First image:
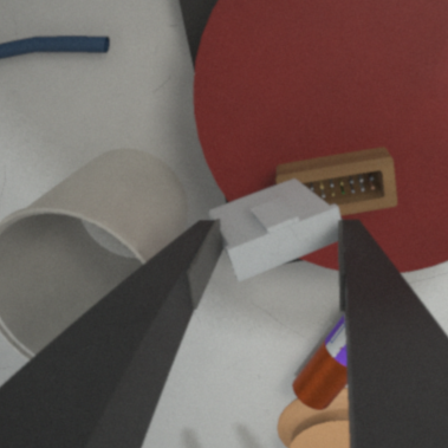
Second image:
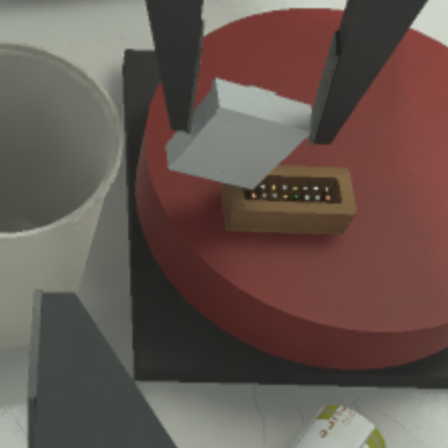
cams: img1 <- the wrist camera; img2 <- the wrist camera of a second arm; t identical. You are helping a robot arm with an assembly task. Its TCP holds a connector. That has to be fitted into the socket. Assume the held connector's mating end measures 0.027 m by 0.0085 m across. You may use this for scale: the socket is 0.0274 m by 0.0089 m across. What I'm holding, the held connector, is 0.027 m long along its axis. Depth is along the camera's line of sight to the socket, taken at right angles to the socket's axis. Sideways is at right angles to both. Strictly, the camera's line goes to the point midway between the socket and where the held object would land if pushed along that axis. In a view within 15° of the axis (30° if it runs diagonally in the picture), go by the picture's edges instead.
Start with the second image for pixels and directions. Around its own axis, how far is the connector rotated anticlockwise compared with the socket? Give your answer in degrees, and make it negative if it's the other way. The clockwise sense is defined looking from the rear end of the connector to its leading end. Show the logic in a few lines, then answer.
Across its leading end, its midline runs from (166, 156) to (251, 177)
Matched to the socket, that would run from (166, 154) to (251, 179)
So it's rolled about 3° anticlockwise
So: 3

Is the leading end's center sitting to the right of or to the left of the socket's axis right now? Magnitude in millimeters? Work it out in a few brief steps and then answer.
Leading end at (209, 167), socket at (291, 188)
Gap along the axis ≈ 5.5 mm
Pushed straight in, it lands at (205, 180)
Its miss has a component of 83.4 px to the left
Scale that way ≈ 3.63 px/mm
Offset = 83.4 / 3.63 = 23.0 mm
So: 23.0 mm left

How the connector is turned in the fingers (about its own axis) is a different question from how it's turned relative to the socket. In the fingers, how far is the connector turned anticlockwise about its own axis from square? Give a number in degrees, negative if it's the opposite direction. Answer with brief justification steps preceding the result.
Across its leading end, its midline runs from (166, 156) to (251, 177)
Square in the fingers, that would run from (166, 148) to (251, 185)
So it's rolled about 12° anticlockwise
So: 12
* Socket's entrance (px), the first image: (338, 191)
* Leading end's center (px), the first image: (256, 206)
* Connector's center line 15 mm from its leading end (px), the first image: (272, 226)
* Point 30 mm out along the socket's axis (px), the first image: (350, 238)
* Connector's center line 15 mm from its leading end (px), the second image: (240, 134)
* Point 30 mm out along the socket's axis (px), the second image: (325, 115)
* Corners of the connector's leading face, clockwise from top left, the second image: (165, 144), (249, 165), (253, 190), (167, 169)
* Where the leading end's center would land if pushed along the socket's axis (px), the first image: (257, 199)
